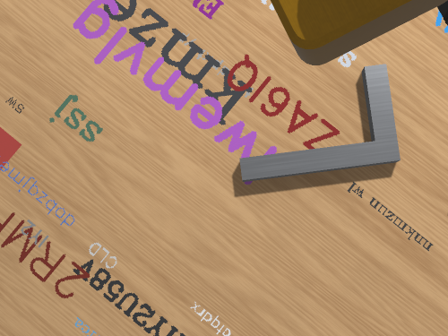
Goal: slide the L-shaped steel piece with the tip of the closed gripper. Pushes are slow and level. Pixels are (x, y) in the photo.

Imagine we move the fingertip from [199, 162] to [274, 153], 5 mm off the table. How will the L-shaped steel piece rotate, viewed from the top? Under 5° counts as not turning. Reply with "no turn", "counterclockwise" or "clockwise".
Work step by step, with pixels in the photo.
In the photo, it goes mostly right.
The center of mass is at [338, 142].
The push's line passes through the center of mass.
Pushing right, through the center of mass, slides it with almost no turn.
Answer: no turn
